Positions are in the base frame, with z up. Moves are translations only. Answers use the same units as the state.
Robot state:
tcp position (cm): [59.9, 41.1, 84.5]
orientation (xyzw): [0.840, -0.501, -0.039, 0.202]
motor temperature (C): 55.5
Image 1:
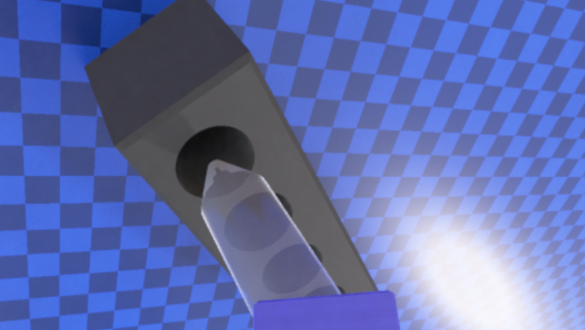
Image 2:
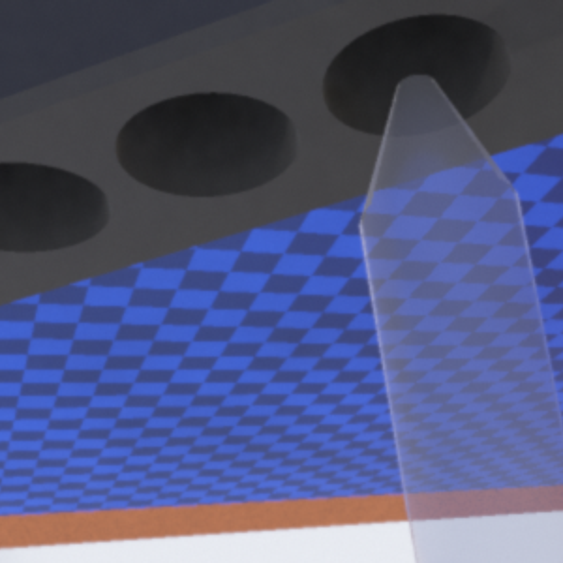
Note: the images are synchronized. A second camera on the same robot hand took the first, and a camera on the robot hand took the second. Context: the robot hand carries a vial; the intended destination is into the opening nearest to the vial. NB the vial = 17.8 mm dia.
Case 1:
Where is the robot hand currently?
[59.9, 41.1, 84.5]
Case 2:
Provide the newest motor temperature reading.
55.5 C
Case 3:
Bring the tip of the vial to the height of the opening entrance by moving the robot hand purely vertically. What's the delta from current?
[0.0, 0.0, -0.1]
